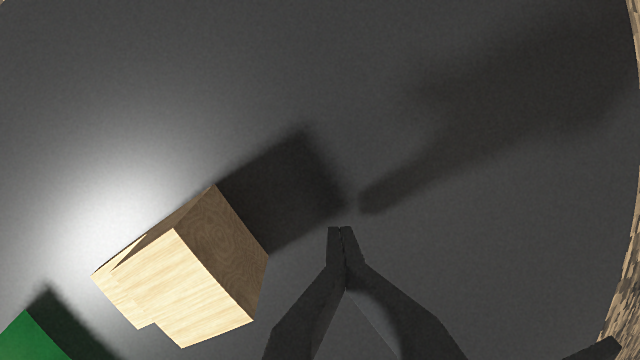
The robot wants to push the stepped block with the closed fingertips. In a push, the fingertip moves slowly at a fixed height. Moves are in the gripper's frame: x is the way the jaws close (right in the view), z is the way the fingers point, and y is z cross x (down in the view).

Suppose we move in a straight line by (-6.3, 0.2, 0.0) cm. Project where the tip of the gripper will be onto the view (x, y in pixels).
(198, 243)

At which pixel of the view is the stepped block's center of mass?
(178, 271)

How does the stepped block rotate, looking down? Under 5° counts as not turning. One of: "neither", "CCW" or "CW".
CCW

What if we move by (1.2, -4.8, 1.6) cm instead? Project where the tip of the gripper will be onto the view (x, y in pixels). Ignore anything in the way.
(364, 120)

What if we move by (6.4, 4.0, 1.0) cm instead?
(450, 287)
